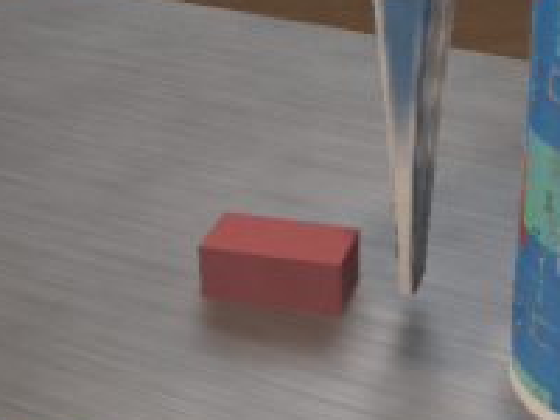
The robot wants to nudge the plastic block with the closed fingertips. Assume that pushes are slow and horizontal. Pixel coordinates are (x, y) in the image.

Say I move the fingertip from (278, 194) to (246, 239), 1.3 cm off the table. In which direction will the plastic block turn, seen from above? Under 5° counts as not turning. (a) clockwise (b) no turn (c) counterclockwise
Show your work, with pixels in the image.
In the image, it goes mostly down.
The center of mass is at (281, 262). Projected to the push's height, it's at (280, 249).
The push's line passes left of the center of mass.
Pushing down, left of the center of mass, turns it counterclockwise.
Answer: c
